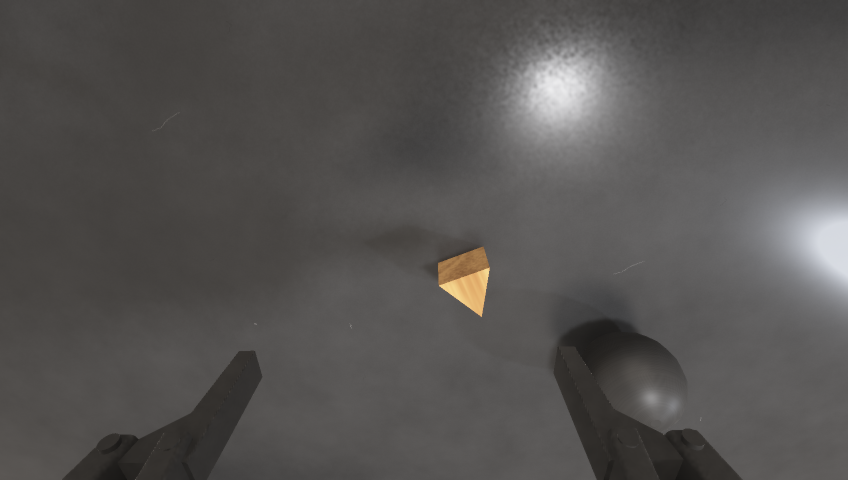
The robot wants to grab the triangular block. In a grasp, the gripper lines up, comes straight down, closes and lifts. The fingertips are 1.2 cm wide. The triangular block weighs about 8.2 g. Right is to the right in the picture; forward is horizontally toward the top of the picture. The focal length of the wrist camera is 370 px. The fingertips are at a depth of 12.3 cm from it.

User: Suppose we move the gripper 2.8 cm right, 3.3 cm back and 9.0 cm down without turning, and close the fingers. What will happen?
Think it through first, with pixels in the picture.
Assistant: Open fingertips: [379, 295] and [547, 292]
Their height above the table: 3.0 cm
Way in: clear.
Between the pads: nothing. They close 0.2 cm short of it.
Answer: The fingers miss it, and close on air.

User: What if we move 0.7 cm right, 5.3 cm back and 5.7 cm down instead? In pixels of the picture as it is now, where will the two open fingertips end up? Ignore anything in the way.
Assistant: [335, 362] and [521, 360]

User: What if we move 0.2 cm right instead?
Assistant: [265, 363] and [562, 359]
